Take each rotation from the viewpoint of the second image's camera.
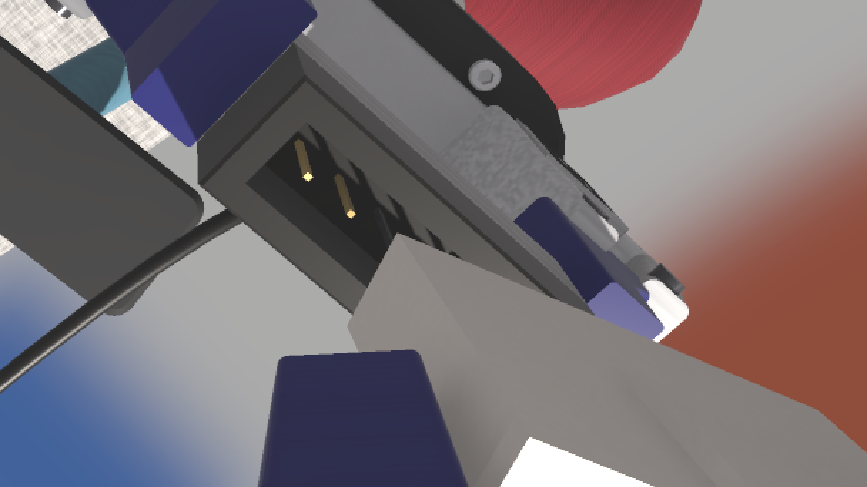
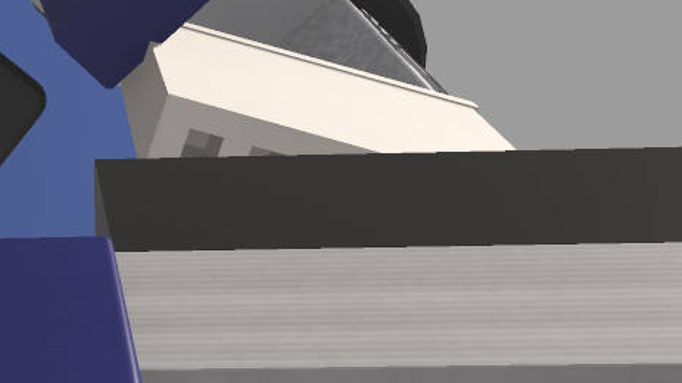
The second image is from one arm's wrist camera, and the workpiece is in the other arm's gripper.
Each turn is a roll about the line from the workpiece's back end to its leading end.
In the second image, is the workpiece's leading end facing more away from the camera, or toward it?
toward
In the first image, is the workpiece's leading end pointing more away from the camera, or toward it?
away
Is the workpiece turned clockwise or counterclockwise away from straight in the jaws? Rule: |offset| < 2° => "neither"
counterclockwise
